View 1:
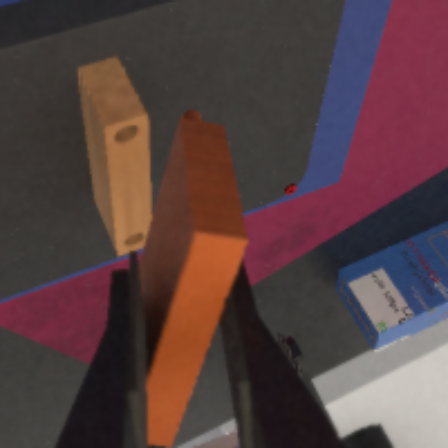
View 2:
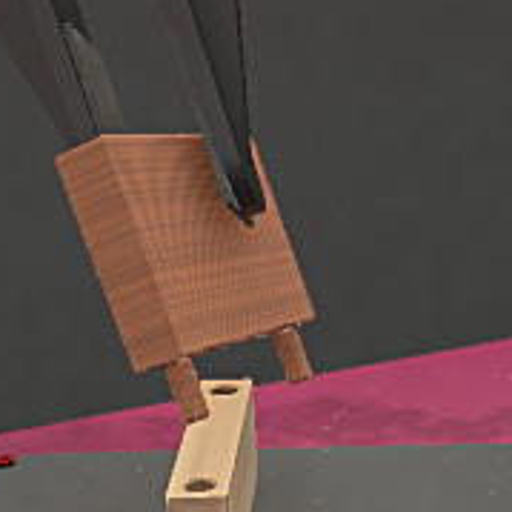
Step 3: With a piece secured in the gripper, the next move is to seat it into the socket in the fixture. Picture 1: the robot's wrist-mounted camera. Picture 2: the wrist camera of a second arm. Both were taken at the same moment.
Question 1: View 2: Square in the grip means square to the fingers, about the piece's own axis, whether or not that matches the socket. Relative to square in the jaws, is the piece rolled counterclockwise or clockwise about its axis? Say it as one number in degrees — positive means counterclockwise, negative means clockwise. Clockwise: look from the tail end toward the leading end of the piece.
-17
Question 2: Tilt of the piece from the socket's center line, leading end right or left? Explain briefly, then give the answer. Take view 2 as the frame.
Leading end at (253, 400)
30 mm back along its center line: (191, 230)
If it were straight, that would be at (241, 225)
The difference has a component of 50.6 px left
At about 6.09 px/mm, that's 50.6 / 6.09 = 8.3 mm
Its tail end leans asin(8.3 / 30) = 16° that way, so its leading end points right
Answer: Right
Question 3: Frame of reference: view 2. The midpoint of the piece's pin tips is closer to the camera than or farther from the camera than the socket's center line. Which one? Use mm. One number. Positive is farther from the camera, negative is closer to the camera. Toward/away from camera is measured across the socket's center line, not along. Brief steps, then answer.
View 2: leading end at (253, 400), socket at (212, 433)
View 1: leading end at (168, 195), socket at (131, 192)
Let g be the gap along the axis, d the offset away from view 2's camera, and s the offset to the right in view 2
s ≈ 7.4 mm
In view 2 it looks 5.1 mm out along the axis: 0.93 g + 0.37 d - 0.01 s = 5.1
In view 1 it looks 4.0 mm out along the axis: 0.84 g - 0.54 d + 0.05 s = 4.0
Solving: g = 5.1 mm, d = 1.2 mm
Answer: +1.2
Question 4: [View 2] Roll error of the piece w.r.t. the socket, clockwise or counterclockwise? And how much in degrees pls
Clockwise, 17°
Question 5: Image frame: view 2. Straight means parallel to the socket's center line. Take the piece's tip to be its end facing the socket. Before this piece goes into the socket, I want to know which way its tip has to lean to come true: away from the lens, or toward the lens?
Away from the lens
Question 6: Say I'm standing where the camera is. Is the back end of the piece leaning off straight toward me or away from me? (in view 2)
Away
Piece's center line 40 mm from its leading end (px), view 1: (180, 331)
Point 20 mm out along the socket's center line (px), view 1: (164, 264)
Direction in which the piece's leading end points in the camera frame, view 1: [-0.03, -0.51, 0.86]
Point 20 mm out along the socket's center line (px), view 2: (203, 320)
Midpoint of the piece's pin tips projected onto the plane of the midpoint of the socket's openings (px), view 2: (255, 428)
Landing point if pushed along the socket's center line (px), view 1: (160, 178)
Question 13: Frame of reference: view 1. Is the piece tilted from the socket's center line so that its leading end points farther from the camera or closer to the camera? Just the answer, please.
Farther
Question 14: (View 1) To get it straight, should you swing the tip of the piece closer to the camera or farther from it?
closer
